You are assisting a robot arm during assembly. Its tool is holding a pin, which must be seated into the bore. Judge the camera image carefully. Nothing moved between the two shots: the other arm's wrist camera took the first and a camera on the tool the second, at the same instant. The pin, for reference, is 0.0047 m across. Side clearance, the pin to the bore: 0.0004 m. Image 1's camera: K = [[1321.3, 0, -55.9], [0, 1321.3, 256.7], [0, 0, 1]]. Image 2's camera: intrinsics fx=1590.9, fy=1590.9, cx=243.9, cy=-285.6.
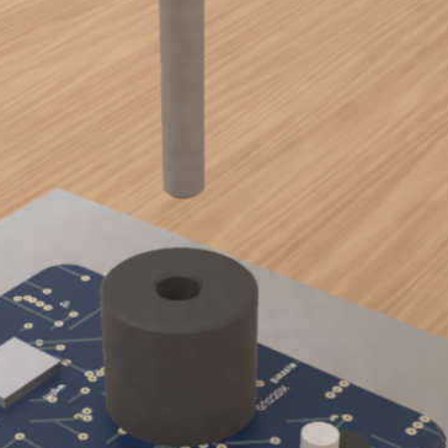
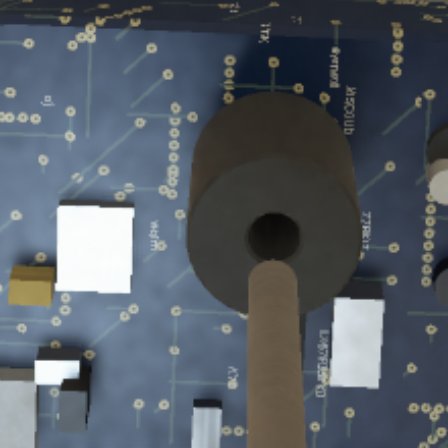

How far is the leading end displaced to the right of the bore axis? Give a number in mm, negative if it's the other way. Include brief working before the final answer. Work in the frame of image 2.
Leading end at (272, 280), bore at (274, 238)
Gap along the axis ≈ 11.8 mm
Pushed straight in, it lands at (270, 222)
Its miss has a component of 3.0 px to the left
Scale that way ≈ 9.69 px/mm
Offset = 3.0 / 9.69 = 0.3 mm
Answer: -0.3

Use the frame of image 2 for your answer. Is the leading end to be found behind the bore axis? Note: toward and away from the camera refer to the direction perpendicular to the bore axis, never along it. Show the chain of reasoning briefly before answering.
Image 2: leading end at (272, 280), bore at (274, 238)
Image 1: leading end at (183, 190), bore at (178, 286)
Let g be the gap along the axis, d the offset away from image 2's camera, and s the offset to the right in image 2
s ≈ -0.3 mm
In image 2 it looks 3.8 mm out along the axis: 0.46 g + 0.89 d = 3.8
In image 1 it looks 10.8 mm out along the axis: 0.84 g - 0.44 d - 0.31 s = 10.8
Solving: g = 11.8 mm, d = -1.8 mm
Answer: no
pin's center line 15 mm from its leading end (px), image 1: (182, 68)
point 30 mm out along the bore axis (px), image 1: (174, 47)
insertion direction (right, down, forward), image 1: [0.10, 0.85, 0.51]
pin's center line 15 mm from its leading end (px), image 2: (274, 368)
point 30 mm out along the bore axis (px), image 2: (279, 409)
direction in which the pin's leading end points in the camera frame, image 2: [0.00, -0.16, 0.99]
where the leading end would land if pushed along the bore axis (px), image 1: (185, 278)
